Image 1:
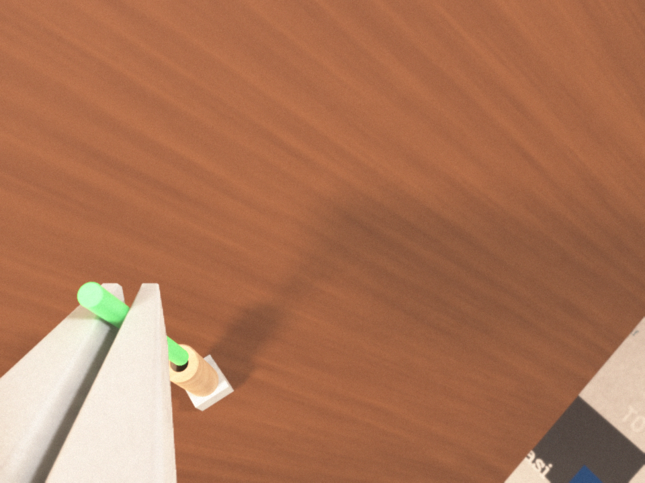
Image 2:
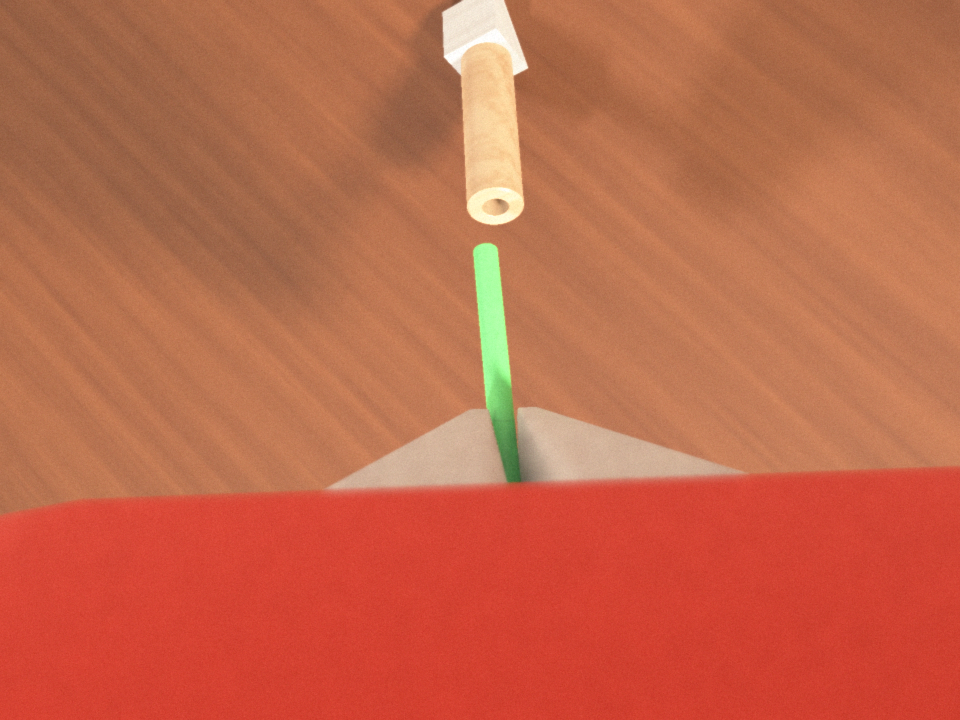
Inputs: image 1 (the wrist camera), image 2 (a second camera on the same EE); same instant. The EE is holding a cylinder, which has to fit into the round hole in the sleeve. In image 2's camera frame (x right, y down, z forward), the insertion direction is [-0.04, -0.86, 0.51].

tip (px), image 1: (180,357)
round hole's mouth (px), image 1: (179,362)
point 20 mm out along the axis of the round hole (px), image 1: (163,350)
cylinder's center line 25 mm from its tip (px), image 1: (156,340)
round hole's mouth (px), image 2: (495,207)
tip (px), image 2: (485,249)
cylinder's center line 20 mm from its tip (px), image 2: (493,340)
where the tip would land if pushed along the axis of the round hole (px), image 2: (483,208)
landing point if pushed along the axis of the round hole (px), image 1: (187,362)
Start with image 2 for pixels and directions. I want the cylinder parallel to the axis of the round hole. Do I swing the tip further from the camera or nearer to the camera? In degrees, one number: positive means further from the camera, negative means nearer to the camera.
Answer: 0
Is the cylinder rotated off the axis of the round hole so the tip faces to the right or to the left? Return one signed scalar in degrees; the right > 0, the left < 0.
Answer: -2
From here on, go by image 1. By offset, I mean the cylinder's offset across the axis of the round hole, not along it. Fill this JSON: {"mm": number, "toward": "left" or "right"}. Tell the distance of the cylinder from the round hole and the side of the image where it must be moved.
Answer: {"mm": 2, "toward": "left"}
